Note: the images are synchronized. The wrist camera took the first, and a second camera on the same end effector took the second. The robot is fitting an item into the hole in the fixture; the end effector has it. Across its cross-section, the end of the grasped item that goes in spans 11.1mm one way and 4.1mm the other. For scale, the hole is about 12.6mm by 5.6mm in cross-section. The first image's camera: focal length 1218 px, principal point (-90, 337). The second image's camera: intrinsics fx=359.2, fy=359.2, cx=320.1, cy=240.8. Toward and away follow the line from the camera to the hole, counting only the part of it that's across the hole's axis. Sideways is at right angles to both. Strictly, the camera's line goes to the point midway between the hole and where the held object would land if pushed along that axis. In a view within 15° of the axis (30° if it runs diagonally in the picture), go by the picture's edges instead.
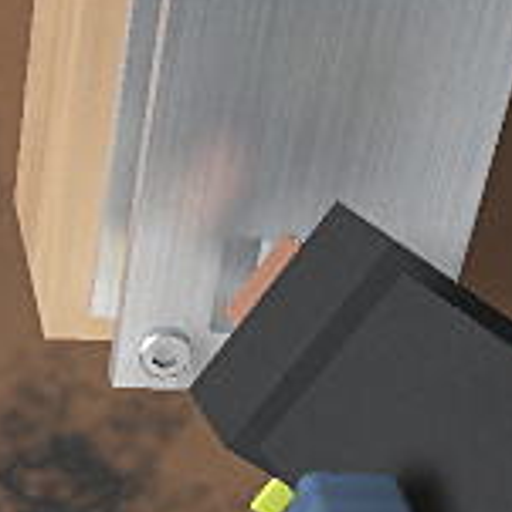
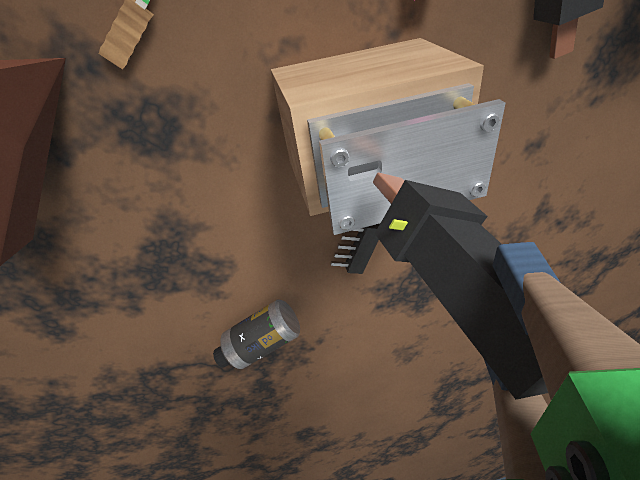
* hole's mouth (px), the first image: (239, 286)
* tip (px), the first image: (267, 280)
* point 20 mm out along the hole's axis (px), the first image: (286, 366)
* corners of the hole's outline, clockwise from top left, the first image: (225, 236), (273, 238), (253, 334), (207, 332)
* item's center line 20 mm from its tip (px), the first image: (336, 347)
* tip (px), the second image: (387, 180)
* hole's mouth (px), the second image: (365, 170)
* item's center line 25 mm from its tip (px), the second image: (427, 223)
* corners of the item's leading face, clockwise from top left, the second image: (377, 172), (401, 177), (396, 187), (372, 182)
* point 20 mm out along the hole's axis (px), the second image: (385, 200)
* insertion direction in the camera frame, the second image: [-0.23, -0.62, 0.75]
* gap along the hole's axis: 9 mm
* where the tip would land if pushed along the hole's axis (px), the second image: (377, 167)
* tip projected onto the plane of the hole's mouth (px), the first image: (247, 249)

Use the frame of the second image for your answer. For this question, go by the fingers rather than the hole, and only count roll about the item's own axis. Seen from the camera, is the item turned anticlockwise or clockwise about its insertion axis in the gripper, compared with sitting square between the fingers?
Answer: Clockwise

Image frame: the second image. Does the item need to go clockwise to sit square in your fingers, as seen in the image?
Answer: No

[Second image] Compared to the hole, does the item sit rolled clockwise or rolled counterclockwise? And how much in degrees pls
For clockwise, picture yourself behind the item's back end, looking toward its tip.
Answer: clockwise, 30.3°

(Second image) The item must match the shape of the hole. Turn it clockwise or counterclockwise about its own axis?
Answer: counterclockwise

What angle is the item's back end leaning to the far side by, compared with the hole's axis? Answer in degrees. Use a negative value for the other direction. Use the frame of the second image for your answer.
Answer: 5.0

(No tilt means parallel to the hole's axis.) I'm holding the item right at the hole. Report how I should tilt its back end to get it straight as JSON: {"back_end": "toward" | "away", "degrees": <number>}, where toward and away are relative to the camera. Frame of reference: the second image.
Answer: {"back_end": "toward", "degrees": 5.0}

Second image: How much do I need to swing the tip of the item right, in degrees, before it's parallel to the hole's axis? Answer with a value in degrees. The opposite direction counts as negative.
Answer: 3.9

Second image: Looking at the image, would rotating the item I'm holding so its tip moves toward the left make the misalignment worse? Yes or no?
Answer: Yes

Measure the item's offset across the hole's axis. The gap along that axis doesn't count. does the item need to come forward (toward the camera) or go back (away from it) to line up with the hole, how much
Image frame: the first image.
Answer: back, 4 mm

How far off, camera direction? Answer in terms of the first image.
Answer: 4 mm too close to the camera.
